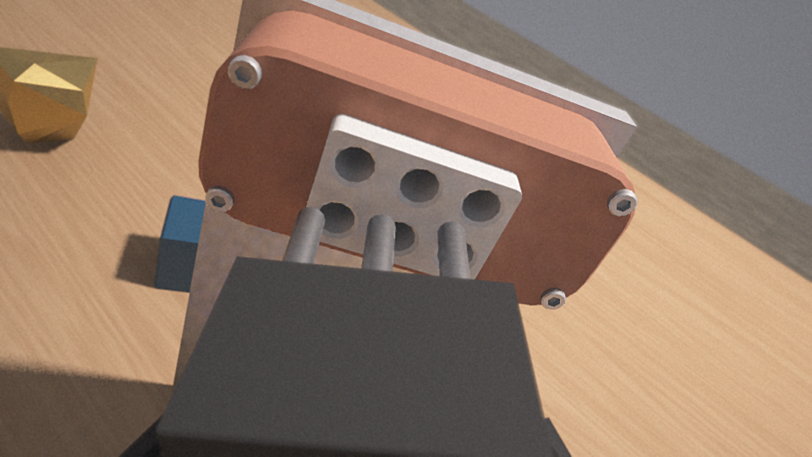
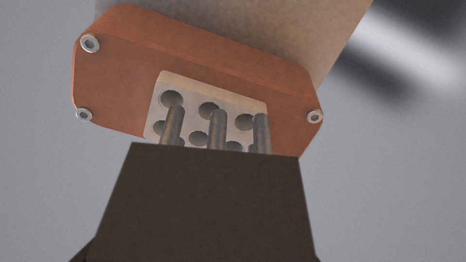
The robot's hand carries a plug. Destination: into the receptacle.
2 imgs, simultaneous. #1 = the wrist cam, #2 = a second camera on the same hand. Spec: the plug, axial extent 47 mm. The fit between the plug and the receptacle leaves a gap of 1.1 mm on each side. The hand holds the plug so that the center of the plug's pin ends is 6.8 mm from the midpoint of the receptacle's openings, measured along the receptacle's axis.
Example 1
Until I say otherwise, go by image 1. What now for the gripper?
Swing the plug's rear end 2° further from the camera, pivoting on its leading end. Turn it 14° clockwise, as seen from its rear end. Move the plug 4.7 mm to the right and 4.2 mm nearer to the camera. Then slide it straight in.
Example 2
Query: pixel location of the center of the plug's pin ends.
(378, 254)
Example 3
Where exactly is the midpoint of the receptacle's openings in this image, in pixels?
(407, 214)
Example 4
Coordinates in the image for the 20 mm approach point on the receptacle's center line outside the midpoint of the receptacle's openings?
(405, 288)
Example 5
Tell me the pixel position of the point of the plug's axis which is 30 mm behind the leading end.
(364, 389)
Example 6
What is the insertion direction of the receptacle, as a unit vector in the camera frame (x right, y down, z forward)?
[0.02, -0.59, 0.81]
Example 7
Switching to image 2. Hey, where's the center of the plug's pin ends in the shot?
(217, 131)
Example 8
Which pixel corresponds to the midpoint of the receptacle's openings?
(203, 127)
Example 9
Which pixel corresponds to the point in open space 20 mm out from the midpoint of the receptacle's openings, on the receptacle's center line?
(196, 172)
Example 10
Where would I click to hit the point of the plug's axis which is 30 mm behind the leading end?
(209, 218)
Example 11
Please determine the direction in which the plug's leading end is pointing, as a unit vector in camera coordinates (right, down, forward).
[0.02, -0.66, 0.75]
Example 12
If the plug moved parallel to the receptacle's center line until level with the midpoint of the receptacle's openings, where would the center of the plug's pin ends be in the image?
(218, 117)
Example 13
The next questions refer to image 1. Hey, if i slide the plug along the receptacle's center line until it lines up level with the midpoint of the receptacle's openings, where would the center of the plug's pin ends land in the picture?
(380, 231)
